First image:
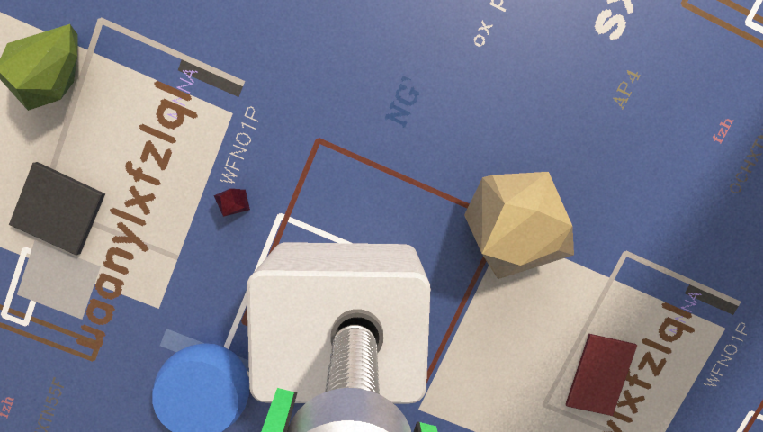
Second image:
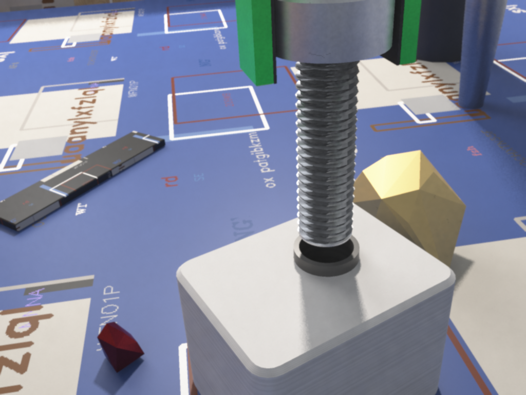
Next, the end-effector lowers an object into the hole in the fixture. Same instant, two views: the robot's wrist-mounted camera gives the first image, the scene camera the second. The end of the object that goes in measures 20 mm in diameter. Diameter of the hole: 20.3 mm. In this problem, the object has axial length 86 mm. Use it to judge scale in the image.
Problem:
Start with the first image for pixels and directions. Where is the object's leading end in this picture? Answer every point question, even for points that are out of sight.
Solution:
(354, 345)
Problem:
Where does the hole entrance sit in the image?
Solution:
(357, 338)
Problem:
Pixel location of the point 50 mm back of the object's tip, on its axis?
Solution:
(351, 411)
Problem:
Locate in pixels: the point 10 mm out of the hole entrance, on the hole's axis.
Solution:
(356, 347)
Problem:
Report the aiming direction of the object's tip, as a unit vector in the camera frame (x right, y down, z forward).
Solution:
[-0.03, -0.16, 0.99]
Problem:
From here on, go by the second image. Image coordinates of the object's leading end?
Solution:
(325, 232)
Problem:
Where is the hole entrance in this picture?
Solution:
(326, 246)
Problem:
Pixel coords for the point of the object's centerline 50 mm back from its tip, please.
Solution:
(326, 101)
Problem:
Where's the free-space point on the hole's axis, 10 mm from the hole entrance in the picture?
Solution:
(326, 223)
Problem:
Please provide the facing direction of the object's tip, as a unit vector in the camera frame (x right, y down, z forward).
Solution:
[0.05, 0.86, 0.51]
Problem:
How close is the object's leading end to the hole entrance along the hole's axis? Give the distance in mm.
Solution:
6.7 mm
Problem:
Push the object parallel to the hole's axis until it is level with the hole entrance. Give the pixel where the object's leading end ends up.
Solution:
(324, 247)
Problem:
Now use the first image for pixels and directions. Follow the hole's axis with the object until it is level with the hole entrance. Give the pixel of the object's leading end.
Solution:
(355, 338)
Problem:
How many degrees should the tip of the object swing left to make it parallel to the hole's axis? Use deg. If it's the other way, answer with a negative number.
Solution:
0
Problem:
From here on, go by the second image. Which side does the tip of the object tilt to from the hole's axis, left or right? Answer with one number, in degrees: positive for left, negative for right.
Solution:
0
